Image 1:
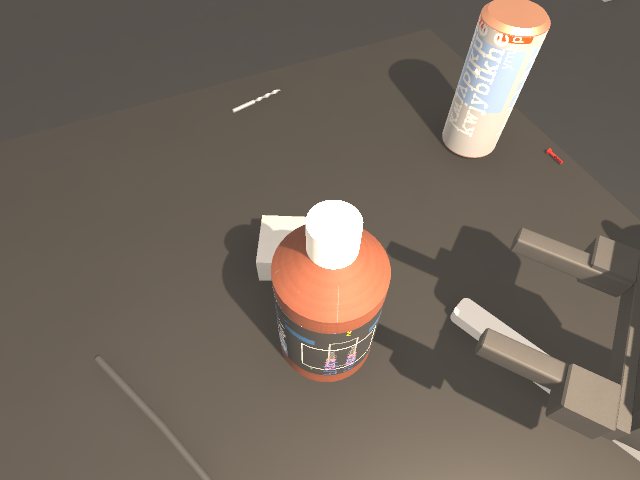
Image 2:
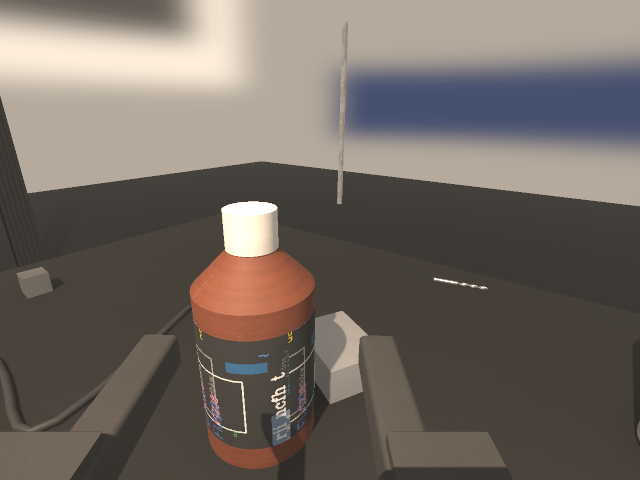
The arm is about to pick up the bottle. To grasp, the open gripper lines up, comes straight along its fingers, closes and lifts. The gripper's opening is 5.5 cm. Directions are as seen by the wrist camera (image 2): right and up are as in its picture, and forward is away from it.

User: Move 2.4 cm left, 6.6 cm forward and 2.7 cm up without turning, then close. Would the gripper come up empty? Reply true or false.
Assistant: true

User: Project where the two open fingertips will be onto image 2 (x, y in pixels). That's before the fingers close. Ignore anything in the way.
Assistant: (184, 253) and (295, 254)
